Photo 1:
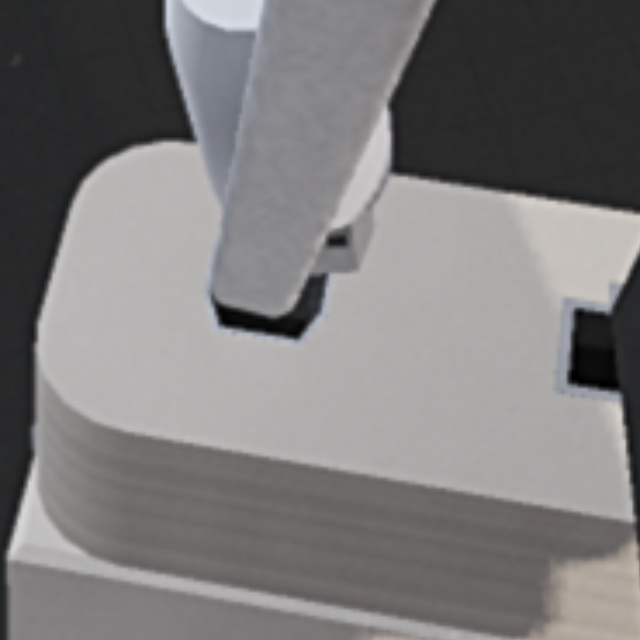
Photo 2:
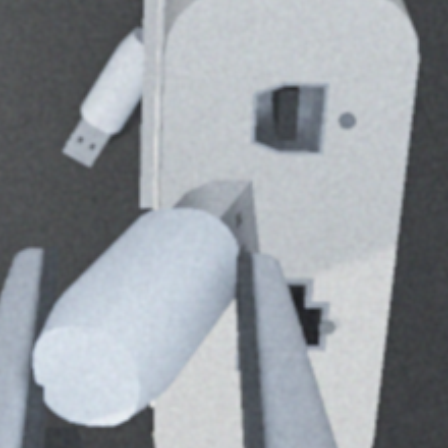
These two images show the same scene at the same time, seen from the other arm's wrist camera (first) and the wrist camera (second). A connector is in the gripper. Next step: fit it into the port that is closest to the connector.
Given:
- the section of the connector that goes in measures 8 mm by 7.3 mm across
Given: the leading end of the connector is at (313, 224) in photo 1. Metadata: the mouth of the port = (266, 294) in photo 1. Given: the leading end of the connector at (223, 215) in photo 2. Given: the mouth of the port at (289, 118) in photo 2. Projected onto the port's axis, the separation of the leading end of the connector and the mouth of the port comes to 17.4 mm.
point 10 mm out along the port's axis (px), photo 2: (295, 159)
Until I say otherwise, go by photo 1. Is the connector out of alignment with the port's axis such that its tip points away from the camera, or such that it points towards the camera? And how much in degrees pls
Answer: away, 19.9°
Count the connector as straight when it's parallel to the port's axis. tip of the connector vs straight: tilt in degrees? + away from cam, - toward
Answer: +19.9°
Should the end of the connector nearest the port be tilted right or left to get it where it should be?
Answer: left
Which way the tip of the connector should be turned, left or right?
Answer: It should be turned to the left.
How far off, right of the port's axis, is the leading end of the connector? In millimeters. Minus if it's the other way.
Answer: 2.6
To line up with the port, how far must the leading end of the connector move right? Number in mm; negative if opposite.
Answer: -2.6
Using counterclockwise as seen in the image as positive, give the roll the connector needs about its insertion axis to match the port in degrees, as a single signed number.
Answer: -10.5
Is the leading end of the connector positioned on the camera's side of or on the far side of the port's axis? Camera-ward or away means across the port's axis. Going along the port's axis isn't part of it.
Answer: camera's side
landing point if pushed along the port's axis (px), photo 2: (218, 141)
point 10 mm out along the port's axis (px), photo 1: (276, 203)
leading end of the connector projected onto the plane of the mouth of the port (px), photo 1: (292, 385)
